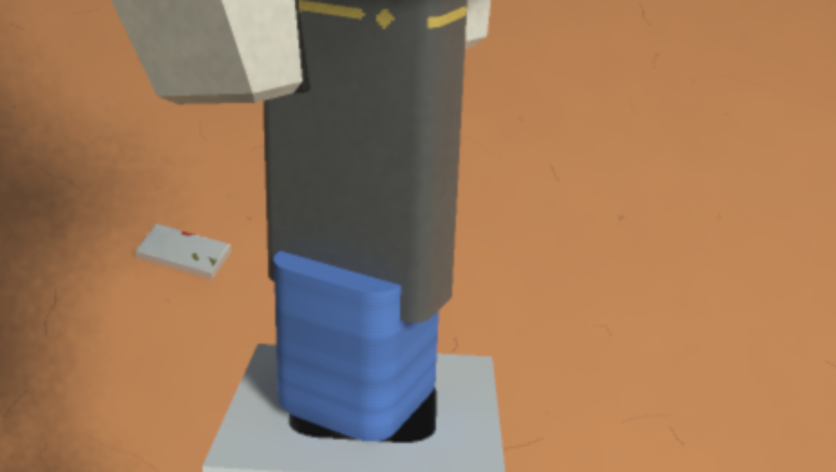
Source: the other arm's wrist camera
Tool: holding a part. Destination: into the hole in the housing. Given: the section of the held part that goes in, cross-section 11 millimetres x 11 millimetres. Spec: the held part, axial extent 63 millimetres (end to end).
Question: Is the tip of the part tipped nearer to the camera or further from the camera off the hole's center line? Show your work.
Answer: If it were straight, the part would be seen about 63° from end-on
It's seen about 55° from end-on
Its tail end leans 63 - 55 = 8° nearer to the camera, so its tip points further from the camera
=> further
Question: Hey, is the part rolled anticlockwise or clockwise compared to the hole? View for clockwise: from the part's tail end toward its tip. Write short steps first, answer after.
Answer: Across its tip, its midline runs from (306, 377) to (411, 413)
Matched to the hole, that would run from (297, 391) to (418, 398)
So it's rolled about 26° clockwise
=> clockwise
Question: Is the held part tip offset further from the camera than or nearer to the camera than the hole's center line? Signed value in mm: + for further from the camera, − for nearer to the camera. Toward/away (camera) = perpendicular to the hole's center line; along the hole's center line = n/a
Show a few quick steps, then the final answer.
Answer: Tip at (357, 394), hole at (365, 404)
Gap along the axis ≈ 1.0 mm
Pushed straight in, it lands at (357, 405)
Its miss has a component of 1.2 px nearer to the camera
Scale that way ≈ 5.46 px/mm
Offset = 1.2 / 5.46 = 0.2 mm
=> -0.2
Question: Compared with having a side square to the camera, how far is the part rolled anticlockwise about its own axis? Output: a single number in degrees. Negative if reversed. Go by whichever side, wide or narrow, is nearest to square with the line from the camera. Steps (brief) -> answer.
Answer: Across its tip, its midline runs from (306, 377) to (411, 413)
Square to the camera, that would run from (296, 394) to (418, 395)
So it's rolled about 31° clockwise
=> -31
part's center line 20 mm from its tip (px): (359, 178)
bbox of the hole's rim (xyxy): [287, 371, 433, 443]
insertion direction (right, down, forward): [-0.04, 0.97, 0.26]
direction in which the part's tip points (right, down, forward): [-0.02, 0.92, 0.39]
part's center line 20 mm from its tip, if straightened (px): (364, 167)
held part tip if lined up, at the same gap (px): (365, 394)
